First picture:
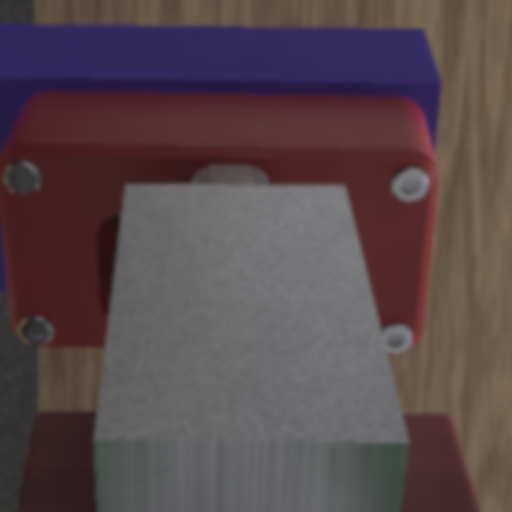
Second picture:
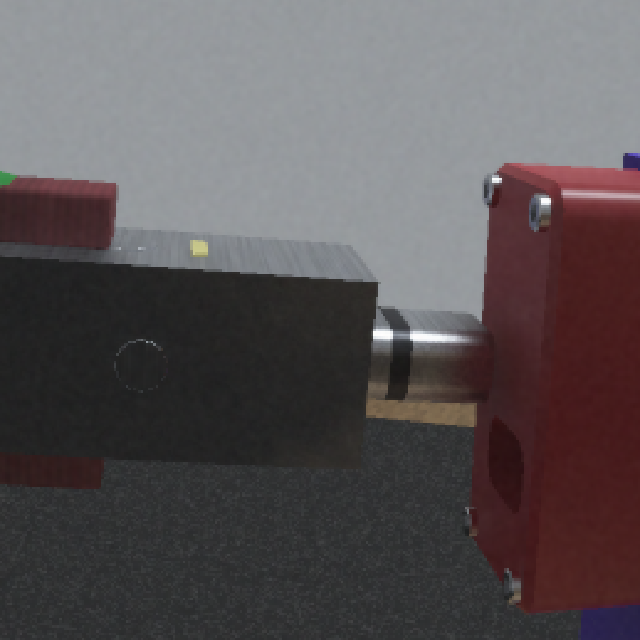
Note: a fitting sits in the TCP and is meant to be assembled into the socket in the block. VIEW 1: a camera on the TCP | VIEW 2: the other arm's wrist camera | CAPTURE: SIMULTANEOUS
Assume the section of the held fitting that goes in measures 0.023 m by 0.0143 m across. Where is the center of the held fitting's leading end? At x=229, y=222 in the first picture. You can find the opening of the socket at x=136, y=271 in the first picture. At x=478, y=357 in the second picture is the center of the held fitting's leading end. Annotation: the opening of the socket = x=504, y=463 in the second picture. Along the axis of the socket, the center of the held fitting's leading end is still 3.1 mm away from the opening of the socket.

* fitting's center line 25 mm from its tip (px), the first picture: x=232, y=286
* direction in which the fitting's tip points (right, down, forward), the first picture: [0.00, -0.55, 0.84]
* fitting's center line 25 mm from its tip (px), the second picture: x=351, y=350
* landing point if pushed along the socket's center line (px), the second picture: x=494, y=357
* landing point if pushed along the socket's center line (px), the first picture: x=230, y=215
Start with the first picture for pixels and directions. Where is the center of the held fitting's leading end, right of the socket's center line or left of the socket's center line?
right
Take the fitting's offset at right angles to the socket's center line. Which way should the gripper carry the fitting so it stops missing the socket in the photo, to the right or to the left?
It should carry it to the left.
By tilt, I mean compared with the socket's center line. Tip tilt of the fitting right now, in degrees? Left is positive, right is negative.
+3°
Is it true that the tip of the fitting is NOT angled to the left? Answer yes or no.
no
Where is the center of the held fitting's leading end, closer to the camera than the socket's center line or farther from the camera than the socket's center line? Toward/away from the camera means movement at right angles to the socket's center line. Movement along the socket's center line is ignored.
closer
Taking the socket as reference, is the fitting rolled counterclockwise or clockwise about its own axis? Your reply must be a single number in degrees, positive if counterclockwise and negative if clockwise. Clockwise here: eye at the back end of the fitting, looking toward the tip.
-1
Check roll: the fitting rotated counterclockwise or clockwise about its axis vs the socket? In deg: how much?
1 deg clockwise
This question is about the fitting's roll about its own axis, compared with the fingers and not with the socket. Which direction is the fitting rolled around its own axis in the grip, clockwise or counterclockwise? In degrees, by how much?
0 deg
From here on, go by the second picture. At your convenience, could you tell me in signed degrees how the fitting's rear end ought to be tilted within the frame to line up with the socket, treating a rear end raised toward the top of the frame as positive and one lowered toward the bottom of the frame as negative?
-3°
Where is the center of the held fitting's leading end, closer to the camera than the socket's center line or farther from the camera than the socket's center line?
farther
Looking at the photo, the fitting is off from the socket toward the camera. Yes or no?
No
